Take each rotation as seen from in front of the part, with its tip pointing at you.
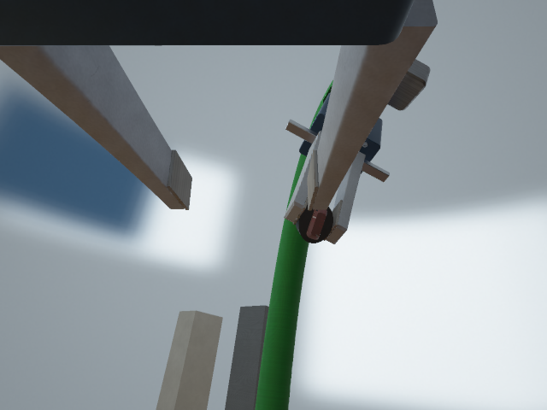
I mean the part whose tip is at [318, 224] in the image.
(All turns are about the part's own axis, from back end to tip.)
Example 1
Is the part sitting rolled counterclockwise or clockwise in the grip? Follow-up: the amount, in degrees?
counterclockwise, 9.4°

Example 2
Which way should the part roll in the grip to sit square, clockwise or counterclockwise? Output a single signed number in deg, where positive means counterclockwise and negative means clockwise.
-9.4
